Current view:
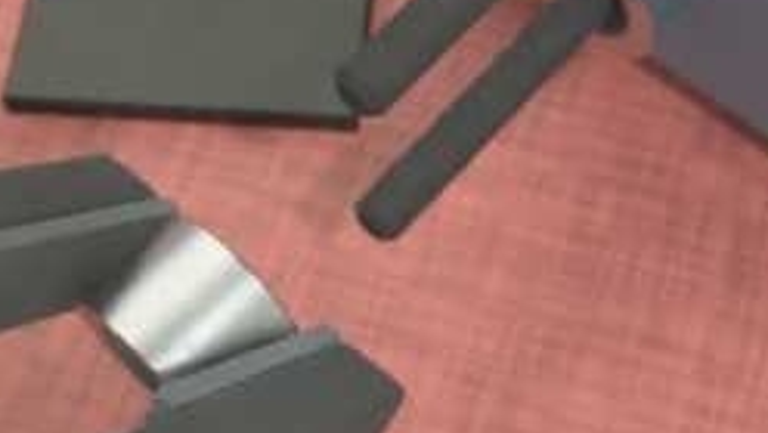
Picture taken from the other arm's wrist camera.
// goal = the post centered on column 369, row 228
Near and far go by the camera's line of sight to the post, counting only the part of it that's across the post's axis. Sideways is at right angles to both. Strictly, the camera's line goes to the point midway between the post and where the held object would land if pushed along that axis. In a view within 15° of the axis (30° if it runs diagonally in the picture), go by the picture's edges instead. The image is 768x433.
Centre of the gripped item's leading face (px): [241, 286]
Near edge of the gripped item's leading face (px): [254, 271]
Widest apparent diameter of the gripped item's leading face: 193 px
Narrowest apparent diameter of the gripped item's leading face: 37 px
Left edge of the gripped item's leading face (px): [175, 216]
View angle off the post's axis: 73°
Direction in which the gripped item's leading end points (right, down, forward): [0.67, -0.65, 0.36]
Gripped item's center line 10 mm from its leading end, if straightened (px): [166, 362]
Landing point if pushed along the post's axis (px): [357, 168]

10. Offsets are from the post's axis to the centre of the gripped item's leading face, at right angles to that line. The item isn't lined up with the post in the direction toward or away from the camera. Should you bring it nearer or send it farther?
Farther
